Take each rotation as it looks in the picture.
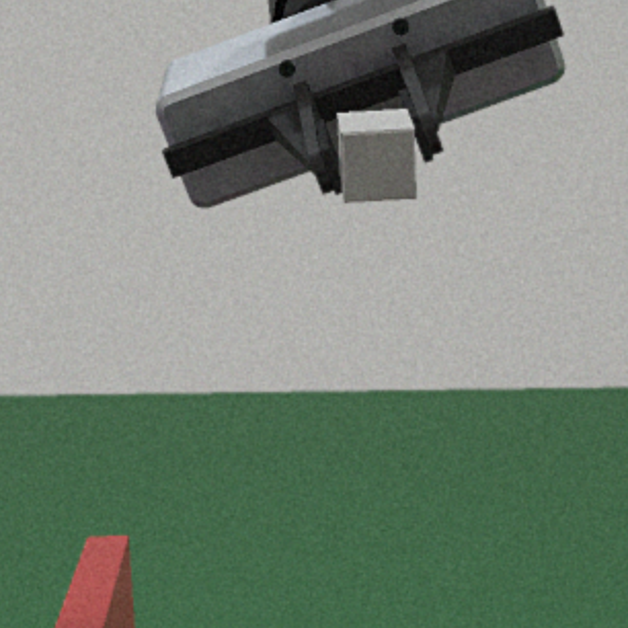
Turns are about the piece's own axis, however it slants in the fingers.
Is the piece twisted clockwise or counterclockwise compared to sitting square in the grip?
Clockwise

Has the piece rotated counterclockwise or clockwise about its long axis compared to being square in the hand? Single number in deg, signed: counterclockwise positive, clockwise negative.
-17
